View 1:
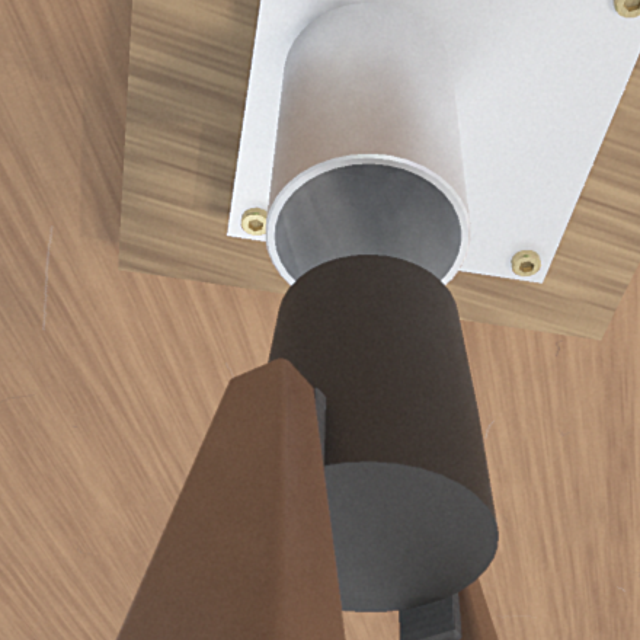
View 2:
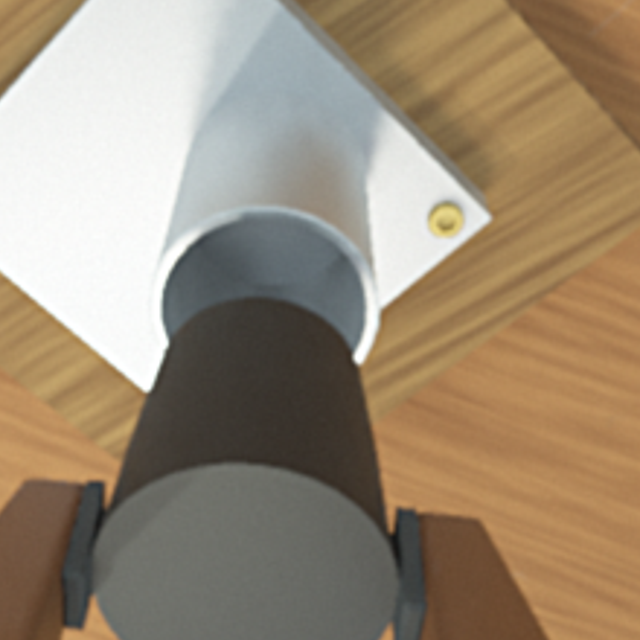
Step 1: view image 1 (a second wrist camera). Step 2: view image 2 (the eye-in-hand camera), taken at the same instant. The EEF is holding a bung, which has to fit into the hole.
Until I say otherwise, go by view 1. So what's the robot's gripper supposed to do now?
It's lined up and straight, so guide it straight in.
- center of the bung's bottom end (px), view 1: (368, 323)
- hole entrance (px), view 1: (367, 240)
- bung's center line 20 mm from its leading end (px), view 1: (368, 434)
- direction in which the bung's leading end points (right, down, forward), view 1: [0.01, -0.67, 0.75]
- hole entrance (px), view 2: (262, 313)
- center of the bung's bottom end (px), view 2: (257, 387)
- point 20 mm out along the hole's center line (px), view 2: (255, 393)
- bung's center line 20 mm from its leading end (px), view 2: (250, 486)
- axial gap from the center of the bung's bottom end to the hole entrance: 18.5 mm
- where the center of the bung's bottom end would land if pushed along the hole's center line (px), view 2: (263, 315)
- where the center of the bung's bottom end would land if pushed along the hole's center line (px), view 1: (368, 238)
